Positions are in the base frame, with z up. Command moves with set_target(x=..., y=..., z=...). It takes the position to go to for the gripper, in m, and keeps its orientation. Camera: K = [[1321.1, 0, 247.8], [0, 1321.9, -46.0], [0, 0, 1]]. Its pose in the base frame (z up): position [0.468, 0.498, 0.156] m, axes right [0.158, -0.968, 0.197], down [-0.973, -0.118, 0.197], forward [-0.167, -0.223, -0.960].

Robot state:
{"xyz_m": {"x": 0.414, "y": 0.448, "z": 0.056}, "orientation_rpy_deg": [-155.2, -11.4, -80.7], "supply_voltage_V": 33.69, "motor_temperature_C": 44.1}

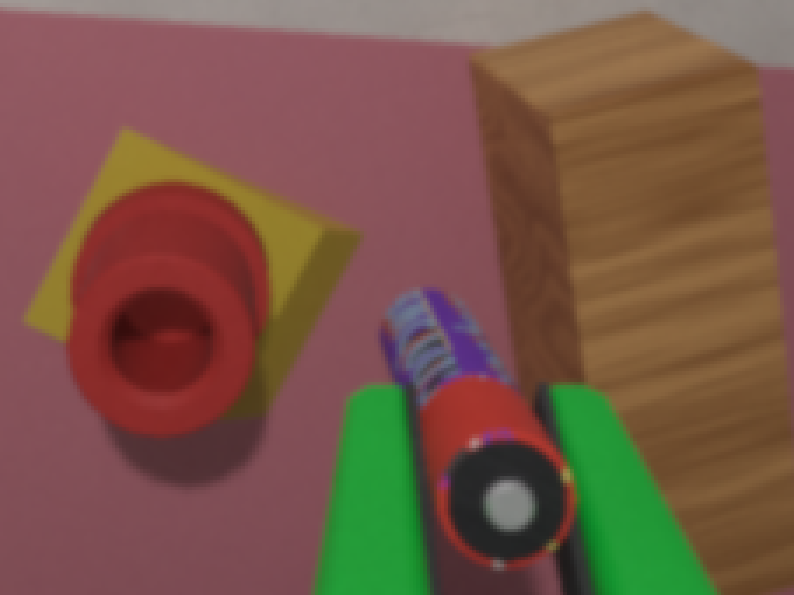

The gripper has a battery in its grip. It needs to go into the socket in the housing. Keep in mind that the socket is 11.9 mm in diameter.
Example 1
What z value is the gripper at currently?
0.056 m
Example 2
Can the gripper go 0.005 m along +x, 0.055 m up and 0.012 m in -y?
set_target(x=0.419, y=0.436, z=0.111)
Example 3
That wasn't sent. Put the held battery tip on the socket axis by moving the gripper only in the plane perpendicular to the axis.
set_target(x=0.406, y=0.476, z=0.051)
